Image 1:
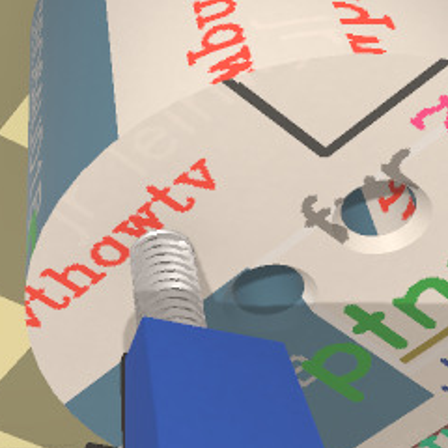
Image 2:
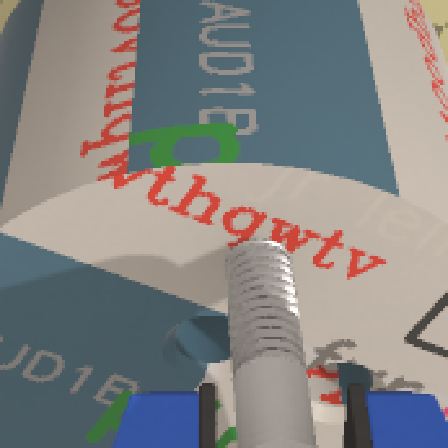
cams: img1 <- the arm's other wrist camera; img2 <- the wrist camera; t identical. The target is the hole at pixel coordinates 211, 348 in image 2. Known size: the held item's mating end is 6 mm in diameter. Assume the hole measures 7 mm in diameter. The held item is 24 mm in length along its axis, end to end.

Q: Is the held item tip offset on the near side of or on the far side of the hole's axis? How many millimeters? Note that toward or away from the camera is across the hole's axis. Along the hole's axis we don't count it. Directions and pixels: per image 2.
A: Near side, 11.9 mm

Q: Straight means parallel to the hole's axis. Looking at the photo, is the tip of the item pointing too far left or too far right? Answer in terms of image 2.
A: It's pointing too far left.
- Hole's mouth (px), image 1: [270, 299]
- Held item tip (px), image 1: [161, 251]
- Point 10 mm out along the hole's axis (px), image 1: [293, 397]
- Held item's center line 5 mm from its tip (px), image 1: [167, 296]
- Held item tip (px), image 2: [258, 260]
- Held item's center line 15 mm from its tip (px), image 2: [274, 423]
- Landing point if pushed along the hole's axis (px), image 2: [258, 258]
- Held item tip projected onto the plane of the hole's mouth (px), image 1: [161, 249]
